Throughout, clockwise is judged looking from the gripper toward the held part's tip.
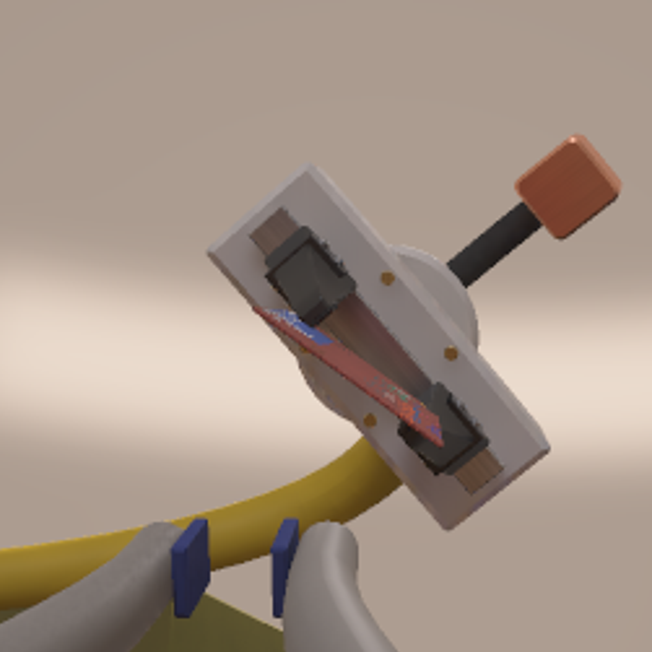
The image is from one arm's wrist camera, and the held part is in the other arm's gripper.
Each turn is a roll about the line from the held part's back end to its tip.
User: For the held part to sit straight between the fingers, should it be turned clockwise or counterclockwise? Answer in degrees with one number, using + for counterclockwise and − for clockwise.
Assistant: 13
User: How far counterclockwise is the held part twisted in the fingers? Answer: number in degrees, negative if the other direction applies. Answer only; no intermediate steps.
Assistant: -13
